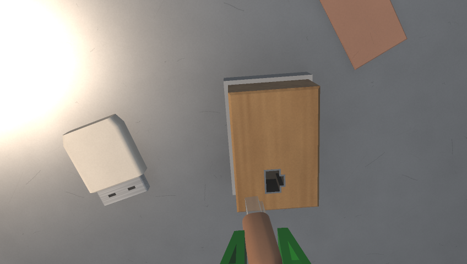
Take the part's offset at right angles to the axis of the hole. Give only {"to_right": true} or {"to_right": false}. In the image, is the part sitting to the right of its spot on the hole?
{"to_right": false}

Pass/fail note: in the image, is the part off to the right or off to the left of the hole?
Off to the left

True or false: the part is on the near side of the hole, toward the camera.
False

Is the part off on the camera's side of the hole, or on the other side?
the other side

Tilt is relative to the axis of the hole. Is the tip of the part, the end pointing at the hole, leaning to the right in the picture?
No

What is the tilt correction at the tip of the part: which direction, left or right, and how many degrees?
Right, 3°

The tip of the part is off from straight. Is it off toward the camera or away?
toward

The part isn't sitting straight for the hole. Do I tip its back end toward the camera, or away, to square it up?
Toward

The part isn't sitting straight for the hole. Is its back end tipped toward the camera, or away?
Away
